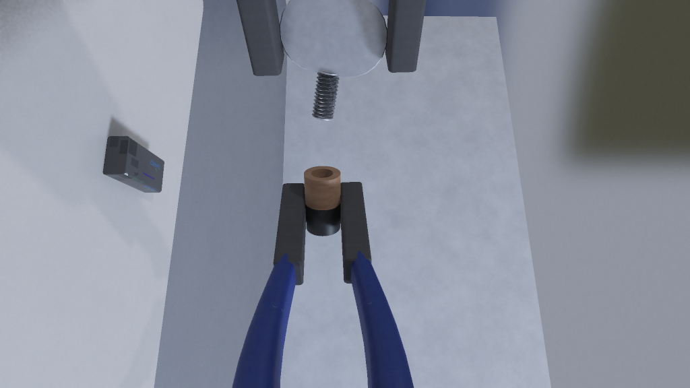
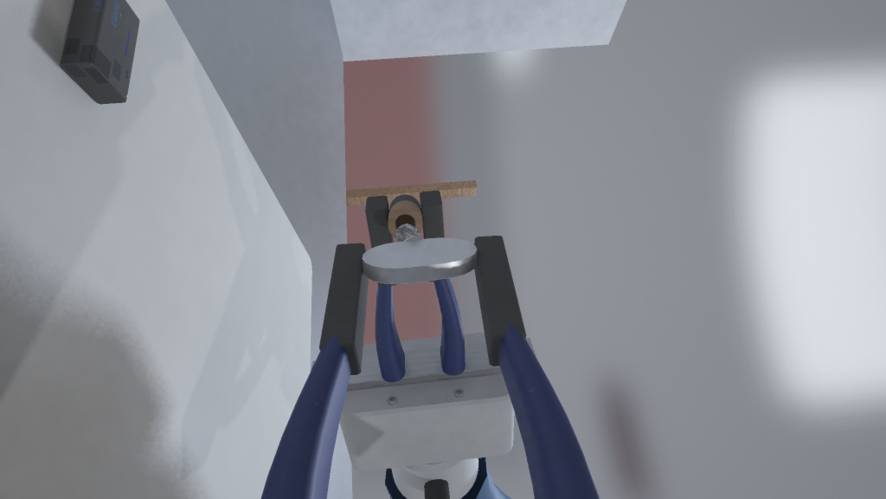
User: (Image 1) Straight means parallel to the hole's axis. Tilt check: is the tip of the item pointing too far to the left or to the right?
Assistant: left
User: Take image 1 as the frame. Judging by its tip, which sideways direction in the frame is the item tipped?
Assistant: Left
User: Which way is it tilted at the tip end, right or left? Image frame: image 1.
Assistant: left
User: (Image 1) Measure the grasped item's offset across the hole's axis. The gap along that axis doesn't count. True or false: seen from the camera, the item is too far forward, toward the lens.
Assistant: False
